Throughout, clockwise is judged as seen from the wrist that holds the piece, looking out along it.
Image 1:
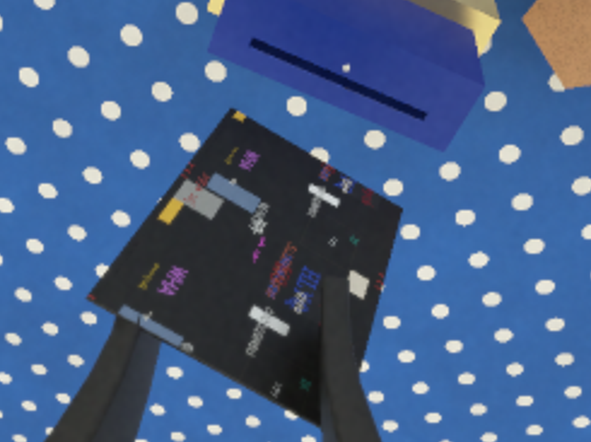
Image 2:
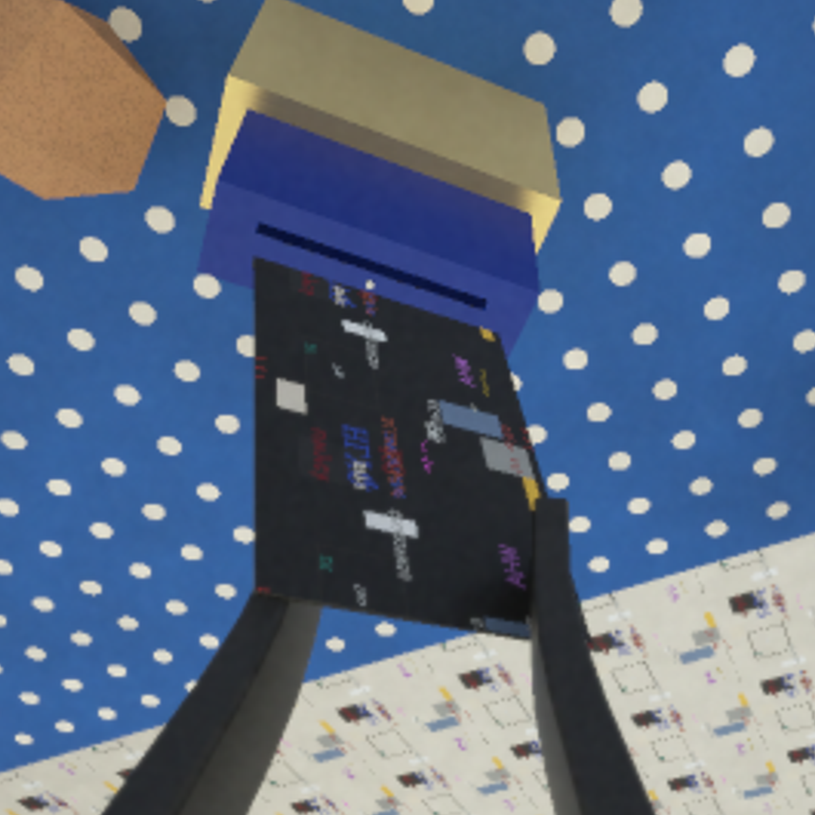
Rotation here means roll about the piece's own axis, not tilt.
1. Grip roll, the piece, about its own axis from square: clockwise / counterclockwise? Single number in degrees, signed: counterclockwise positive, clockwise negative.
-27

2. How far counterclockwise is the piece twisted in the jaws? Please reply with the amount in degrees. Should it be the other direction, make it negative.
-27

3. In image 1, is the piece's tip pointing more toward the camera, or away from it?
away
